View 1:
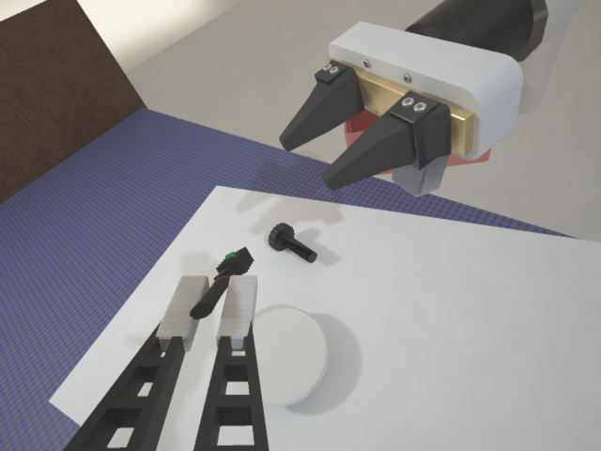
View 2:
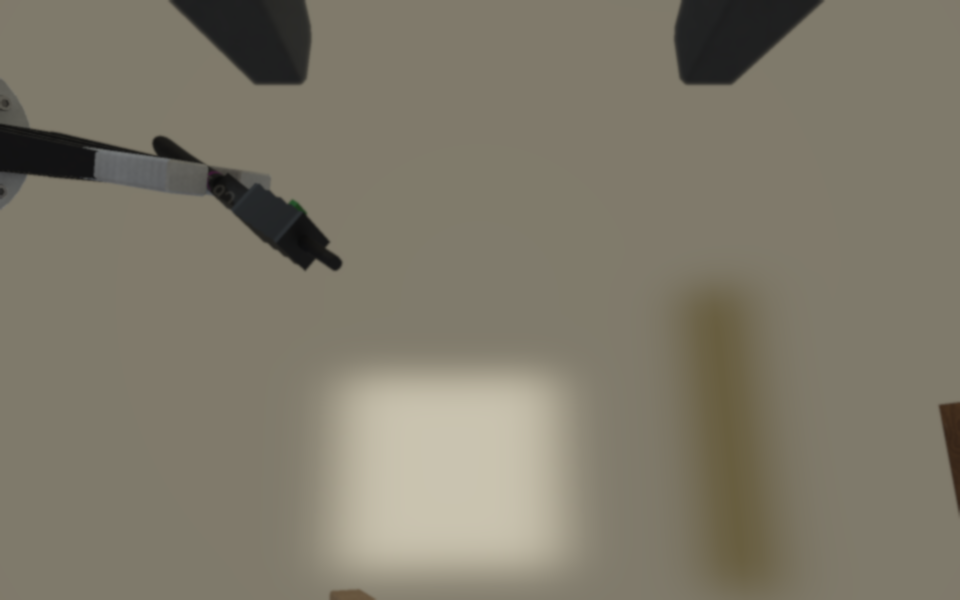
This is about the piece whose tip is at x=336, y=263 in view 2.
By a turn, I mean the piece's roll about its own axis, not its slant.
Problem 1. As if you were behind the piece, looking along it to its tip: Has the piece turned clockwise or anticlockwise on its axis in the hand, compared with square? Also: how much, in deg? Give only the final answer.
30° anticlockwise
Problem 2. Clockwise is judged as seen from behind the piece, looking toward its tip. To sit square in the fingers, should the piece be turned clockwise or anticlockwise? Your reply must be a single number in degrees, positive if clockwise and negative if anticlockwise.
30
